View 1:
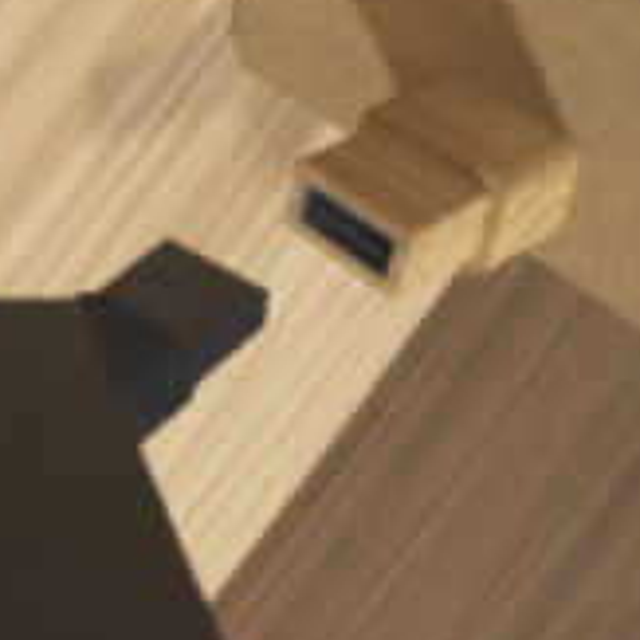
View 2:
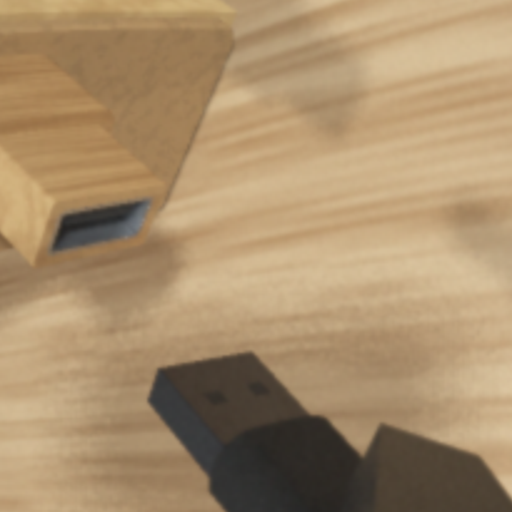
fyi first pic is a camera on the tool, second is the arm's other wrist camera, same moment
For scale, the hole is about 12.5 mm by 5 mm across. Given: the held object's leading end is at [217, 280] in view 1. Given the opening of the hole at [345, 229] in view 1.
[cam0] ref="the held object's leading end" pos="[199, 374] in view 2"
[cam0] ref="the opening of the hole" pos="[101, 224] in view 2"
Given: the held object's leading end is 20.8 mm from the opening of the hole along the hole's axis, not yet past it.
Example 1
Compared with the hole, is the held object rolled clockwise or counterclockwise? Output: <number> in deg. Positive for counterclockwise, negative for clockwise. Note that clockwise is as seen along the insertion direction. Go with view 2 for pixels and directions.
1
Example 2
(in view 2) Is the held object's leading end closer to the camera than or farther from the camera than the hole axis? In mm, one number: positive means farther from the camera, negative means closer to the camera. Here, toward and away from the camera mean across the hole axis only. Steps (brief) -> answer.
View 2: leading end at [199, 374], hole at [101, 224]
View 1: leading end at [217, 280], hole at [345, 229]
Let g be the gap along the axis, d the offset away from view 2's camera, and s the offset to the right in view 2
s ≈ -3.7 mm
In view 2 it looks 17.7 mm out along the axis: 0.82 g + 0.57 d + 0.01 s = 17.7
In view 1 it looks -1.2 mm across the axis (down is positive): -1.0 d - 0.02 s = -1.2
Solving: g = 20.7 mm, d = 1.3 mm
So: 1.3
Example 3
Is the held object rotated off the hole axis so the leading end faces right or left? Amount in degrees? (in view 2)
Right, 3°
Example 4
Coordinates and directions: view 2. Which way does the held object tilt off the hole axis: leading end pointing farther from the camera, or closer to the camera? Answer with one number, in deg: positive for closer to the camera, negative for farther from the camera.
-10
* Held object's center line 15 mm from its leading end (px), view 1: [114, 362]
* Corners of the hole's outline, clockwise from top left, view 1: [305, 180], [395, 240], [386, 280], [297, 219]
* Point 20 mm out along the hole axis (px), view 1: [207, 299]
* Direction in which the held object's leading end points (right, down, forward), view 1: [0.67, -0.50, 0.56]
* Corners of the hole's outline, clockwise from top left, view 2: [62, 214], [150, 198], [136, 234], [49, 252]
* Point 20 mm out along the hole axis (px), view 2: [217, 339]
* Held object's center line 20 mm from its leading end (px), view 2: [316, 509]
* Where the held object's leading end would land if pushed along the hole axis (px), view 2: [81, 253]
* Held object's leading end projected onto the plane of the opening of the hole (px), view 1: [362, 207]
